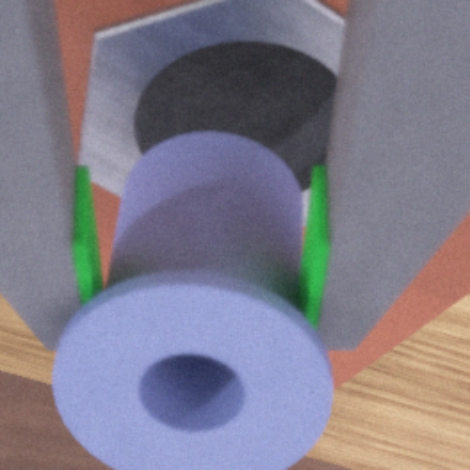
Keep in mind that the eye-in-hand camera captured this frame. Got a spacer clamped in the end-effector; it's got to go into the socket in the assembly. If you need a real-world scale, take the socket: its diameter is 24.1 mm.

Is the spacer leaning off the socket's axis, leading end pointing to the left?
No
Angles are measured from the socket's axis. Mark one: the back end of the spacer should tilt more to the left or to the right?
right
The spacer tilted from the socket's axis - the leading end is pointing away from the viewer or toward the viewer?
Away
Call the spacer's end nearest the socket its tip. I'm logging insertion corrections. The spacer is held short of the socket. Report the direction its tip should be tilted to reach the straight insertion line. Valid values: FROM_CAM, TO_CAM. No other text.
TO_CAM
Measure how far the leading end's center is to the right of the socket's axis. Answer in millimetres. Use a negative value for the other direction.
-4
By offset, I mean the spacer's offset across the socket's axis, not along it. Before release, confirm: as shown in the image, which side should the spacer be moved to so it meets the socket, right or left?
Right
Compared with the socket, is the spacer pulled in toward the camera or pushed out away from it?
Pushed out
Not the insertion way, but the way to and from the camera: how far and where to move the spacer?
4 mm closer to the camera
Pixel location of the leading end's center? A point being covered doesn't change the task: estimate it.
(212, 207)
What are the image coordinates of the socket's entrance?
(244, 127)
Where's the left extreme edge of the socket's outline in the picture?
(133, 129)
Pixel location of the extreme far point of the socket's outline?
(245, 205)
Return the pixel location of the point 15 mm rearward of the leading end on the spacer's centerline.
(202, 296)
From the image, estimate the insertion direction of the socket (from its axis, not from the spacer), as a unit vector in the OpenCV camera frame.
[0.00, -0.75, 0.66]
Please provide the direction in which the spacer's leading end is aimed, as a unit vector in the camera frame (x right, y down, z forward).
[0.07, -0.64, 0.76]
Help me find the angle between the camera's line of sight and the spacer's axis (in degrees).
37
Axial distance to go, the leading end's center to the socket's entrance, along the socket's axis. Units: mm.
8 mm
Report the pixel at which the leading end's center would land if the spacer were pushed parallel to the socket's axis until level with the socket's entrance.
(212, 156)
